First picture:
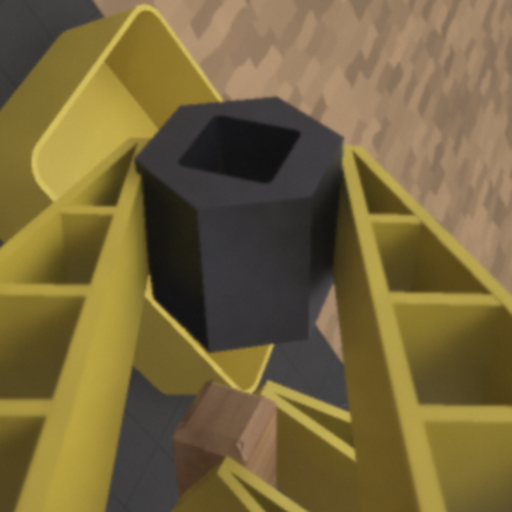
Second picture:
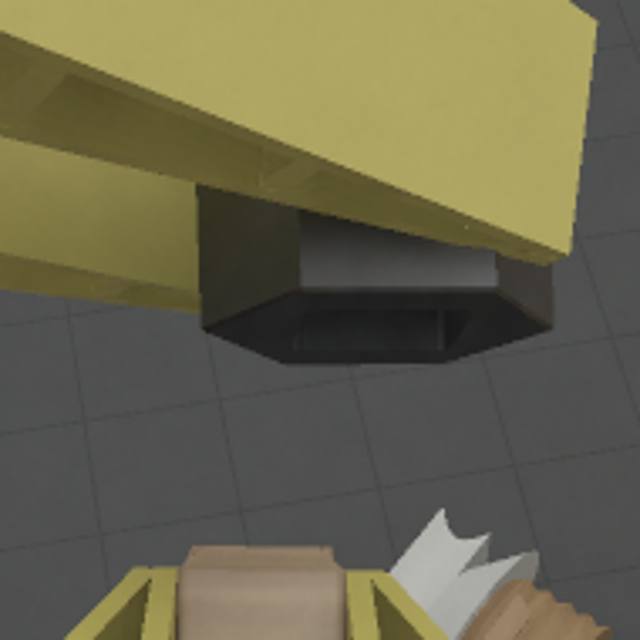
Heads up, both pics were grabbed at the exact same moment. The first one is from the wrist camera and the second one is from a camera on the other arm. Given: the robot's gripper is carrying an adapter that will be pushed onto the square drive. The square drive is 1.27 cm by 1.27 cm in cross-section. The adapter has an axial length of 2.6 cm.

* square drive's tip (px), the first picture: (224, 410)
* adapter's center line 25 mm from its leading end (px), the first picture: (241, 152)

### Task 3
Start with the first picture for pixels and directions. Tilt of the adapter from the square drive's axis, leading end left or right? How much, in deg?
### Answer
right, 1 degree

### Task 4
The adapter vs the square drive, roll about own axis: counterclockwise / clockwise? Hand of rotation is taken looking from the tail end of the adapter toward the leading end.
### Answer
counterclockwise
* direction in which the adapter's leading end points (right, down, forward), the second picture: [0.04, 1.00, 0.00]
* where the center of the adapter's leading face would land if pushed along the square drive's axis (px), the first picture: (248, 369)

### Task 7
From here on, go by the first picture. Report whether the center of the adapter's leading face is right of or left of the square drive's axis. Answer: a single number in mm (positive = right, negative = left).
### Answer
4.0

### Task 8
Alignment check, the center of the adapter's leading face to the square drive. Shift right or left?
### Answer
left
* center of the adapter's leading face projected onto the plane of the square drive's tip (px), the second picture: (379, 554)

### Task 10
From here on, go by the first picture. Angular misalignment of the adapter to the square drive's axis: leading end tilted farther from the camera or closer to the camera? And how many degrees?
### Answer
farther, 2 degrees

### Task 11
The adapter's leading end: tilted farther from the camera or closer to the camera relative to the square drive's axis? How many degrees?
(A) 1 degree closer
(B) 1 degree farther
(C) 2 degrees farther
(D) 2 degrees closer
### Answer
C

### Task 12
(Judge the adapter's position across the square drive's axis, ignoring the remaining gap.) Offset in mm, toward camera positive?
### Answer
-8.3 mm
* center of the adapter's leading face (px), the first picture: (246, 288)
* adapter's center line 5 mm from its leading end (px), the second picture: (378, 268)
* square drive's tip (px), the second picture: (262, 553)
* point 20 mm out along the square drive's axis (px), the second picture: (263, 298)
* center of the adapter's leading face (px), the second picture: (380, 331)
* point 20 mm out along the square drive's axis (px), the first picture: (220, 315)

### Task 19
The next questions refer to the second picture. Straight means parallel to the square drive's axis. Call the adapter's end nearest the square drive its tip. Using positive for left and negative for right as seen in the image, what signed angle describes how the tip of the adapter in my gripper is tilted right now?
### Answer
-2°

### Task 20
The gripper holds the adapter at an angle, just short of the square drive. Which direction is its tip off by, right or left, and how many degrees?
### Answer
Right, 2 degrees
